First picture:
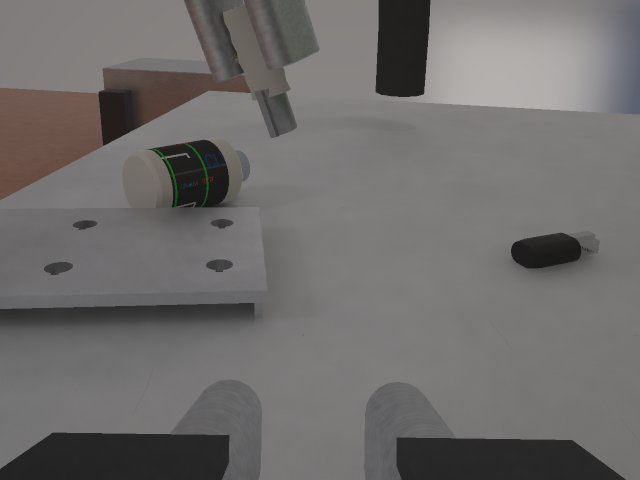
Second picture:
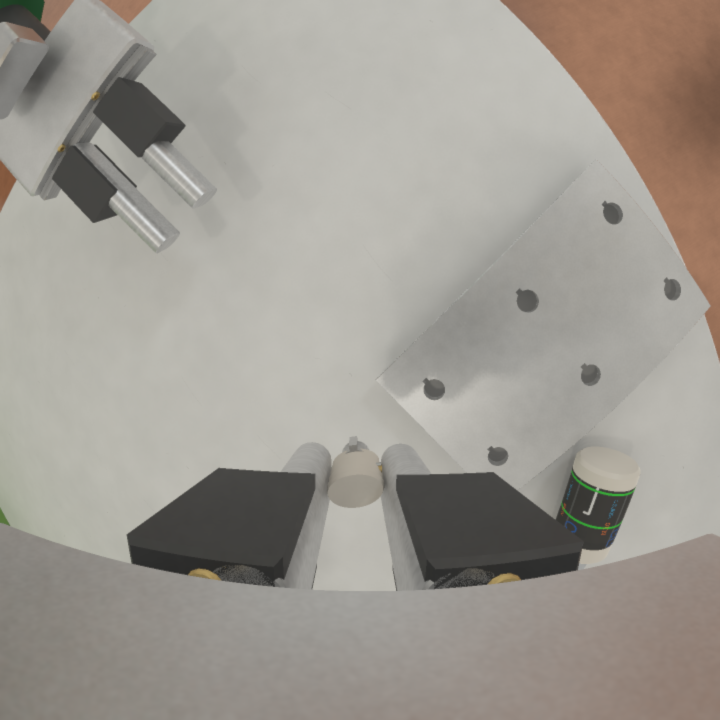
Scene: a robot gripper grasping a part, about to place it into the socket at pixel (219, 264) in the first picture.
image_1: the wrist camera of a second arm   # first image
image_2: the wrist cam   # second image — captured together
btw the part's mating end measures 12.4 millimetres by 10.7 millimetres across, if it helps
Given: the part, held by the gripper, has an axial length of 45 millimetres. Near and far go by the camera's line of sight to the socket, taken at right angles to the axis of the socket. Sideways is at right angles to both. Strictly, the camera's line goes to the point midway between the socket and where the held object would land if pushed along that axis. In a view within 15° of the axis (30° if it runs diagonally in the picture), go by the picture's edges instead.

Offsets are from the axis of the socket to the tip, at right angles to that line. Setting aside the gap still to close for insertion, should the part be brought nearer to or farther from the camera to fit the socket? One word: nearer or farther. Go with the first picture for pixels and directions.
farther

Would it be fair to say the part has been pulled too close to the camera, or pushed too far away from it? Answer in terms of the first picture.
pulled

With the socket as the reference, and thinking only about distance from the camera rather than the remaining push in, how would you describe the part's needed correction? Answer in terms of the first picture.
Further from the camera

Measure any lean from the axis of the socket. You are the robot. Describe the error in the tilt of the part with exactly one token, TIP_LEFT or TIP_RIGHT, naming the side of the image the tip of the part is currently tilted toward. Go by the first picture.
TIP_RIGHT

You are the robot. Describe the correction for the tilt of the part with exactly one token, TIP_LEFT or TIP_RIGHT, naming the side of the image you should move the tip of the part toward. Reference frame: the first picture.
TIP_LEFT

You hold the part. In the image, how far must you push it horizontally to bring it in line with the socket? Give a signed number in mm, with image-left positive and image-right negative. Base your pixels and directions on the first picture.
+24.9 mm
